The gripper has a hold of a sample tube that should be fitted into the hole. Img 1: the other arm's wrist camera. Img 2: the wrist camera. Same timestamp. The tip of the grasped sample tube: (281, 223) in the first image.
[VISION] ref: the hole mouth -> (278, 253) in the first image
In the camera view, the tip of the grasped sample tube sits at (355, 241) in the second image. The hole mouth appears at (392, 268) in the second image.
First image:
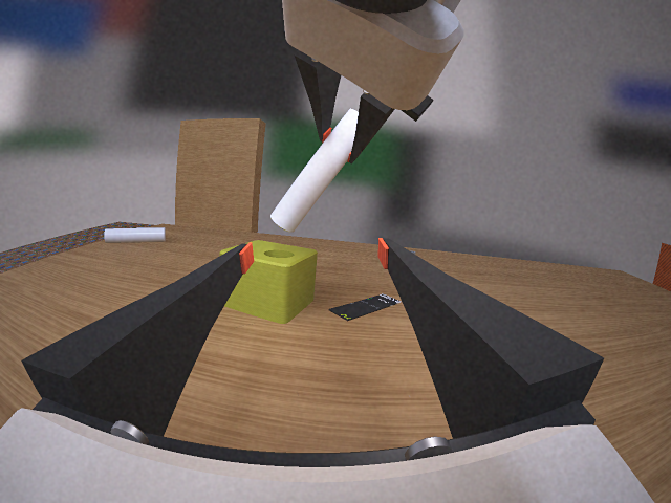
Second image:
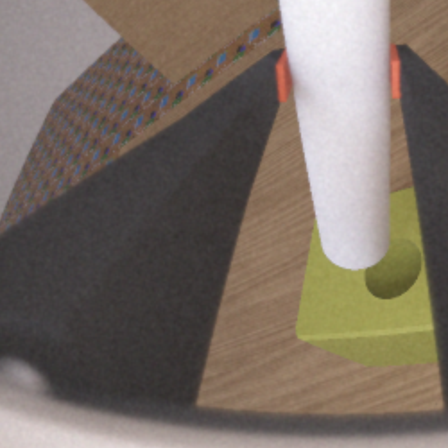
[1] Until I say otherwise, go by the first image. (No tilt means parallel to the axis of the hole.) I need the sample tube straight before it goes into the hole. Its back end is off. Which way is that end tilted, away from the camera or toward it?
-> Toward the camera.

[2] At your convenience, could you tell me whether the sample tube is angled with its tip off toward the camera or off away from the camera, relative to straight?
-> Away

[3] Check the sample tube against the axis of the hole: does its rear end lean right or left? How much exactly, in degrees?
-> Right, 30°

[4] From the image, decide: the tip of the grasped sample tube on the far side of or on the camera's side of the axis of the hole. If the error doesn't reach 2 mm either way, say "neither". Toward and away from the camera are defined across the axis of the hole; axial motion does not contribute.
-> neither

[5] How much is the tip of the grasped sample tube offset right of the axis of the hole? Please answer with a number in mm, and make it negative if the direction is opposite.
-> 1.1
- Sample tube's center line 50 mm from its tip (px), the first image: (313, 180)
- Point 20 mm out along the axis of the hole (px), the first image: (280, 233)
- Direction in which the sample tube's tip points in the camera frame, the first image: [-0.60, 0.76, 0.25]
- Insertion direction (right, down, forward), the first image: [-0.09, 0.97, 0.21]
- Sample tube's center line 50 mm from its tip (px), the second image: (348, 159)
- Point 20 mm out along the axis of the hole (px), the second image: (366, 250)
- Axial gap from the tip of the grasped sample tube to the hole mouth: 28.8 mm
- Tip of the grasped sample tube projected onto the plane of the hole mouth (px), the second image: (394, 268)
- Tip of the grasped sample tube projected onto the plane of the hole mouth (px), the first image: (280, 254)

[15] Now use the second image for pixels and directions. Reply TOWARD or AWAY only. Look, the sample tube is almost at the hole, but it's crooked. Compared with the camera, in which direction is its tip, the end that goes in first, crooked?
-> AWAY
